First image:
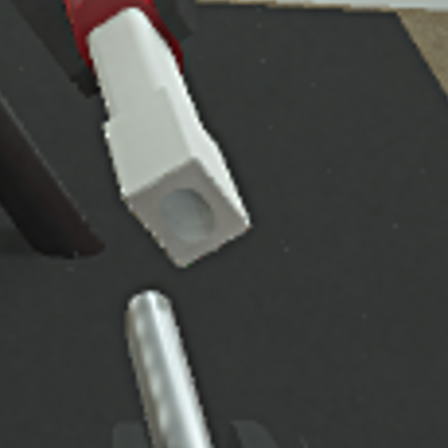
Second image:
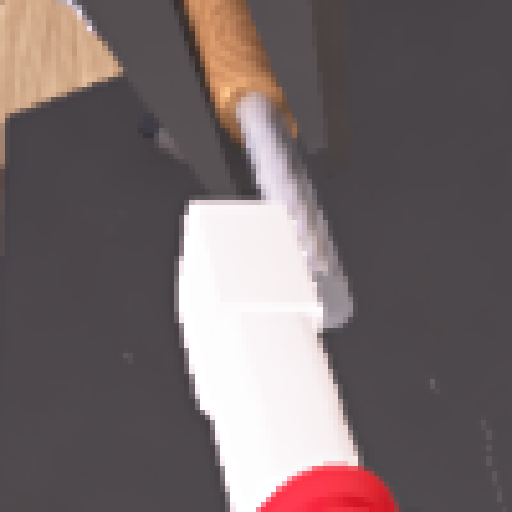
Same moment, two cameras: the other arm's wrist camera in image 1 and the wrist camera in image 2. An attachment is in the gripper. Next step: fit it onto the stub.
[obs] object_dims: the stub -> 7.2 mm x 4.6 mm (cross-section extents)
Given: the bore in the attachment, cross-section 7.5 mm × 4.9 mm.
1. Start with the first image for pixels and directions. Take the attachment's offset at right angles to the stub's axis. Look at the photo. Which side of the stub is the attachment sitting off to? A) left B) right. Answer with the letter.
B

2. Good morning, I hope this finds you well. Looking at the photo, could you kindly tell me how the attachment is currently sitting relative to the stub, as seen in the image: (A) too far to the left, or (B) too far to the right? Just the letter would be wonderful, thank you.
B

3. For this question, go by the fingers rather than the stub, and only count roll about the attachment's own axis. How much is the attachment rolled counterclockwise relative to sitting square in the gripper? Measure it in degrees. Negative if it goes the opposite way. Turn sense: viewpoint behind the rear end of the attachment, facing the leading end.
-1

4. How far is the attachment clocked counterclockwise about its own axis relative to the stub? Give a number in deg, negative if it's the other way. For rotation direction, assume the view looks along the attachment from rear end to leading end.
-38

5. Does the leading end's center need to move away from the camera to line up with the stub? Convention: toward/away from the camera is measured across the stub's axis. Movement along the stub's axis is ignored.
Yes

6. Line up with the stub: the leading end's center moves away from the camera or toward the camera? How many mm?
Away, 10.2 mm
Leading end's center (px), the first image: (188, 215)
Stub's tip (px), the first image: (147, 317)
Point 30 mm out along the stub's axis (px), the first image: (105, 160)
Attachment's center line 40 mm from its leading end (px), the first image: (124, 34)
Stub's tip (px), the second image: (324, 300)
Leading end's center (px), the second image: (231, 252)
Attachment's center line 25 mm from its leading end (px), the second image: (284, 449)
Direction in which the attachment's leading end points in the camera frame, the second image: [-0.04, -0.47, 0.88]
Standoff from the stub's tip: 2.3 mm
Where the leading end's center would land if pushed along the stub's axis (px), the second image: (227, 237)
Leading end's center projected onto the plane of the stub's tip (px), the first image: (193, 228)
